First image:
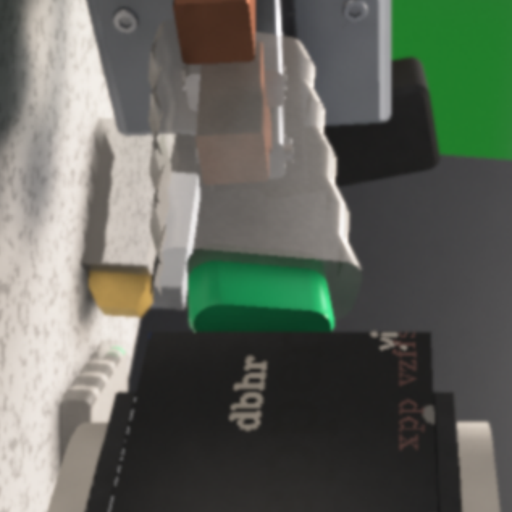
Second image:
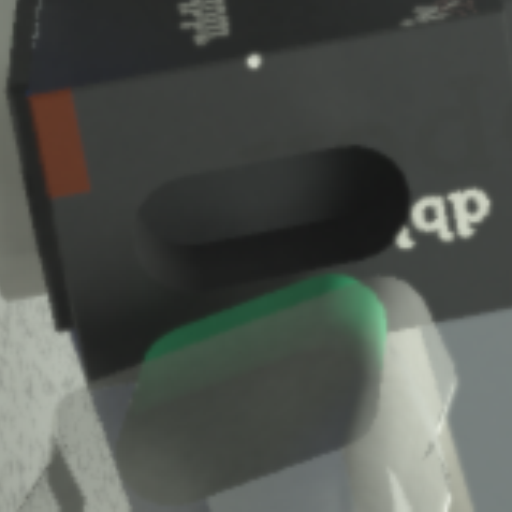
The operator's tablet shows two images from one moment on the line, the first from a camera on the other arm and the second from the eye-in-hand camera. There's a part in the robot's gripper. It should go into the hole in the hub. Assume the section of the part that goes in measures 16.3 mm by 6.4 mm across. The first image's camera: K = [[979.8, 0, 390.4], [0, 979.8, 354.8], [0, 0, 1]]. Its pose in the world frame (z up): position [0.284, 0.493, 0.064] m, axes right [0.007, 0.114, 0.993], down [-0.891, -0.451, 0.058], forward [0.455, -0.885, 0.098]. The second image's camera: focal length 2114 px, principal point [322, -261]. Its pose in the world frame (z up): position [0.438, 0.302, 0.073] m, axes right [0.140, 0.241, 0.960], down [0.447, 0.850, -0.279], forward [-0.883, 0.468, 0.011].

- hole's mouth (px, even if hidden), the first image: [283, 386]
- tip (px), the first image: [263, 327]
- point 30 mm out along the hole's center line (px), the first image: [299, 219]
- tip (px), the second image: [264, 344]
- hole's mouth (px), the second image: [272, 219]
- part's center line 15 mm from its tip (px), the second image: [235, 474]
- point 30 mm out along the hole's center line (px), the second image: [314, 470]
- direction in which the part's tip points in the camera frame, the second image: [0.08, -0.21, 0.98]
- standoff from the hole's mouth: 0.0028 m
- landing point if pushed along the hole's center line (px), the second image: [261, 324]
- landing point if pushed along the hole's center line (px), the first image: [261, 345]
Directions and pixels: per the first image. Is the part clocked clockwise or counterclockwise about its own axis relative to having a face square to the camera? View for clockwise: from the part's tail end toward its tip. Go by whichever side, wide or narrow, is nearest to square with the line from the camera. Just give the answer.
counterclockwise
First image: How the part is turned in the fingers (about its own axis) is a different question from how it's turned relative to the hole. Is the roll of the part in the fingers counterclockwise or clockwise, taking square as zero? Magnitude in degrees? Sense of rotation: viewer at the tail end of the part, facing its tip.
counterclockwise, 15°
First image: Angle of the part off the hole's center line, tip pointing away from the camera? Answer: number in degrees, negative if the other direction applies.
-3
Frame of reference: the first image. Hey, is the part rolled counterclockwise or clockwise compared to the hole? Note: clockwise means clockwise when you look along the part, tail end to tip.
counterclockwise
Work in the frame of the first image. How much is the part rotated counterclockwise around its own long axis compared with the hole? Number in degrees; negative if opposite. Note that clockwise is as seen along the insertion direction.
15
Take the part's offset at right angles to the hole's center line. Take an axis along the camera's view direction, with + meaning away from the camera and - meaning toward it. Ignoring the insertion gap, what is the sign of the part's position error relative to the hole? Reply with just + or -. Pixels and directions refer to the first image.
-
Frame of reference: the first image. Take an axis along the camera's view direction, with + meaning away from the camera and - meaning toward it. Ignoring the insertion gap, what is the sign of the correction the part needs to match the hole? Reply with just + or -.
+
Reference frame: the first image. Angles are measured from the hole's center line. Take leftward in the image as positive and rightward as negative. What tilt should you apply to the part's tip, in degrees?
10°
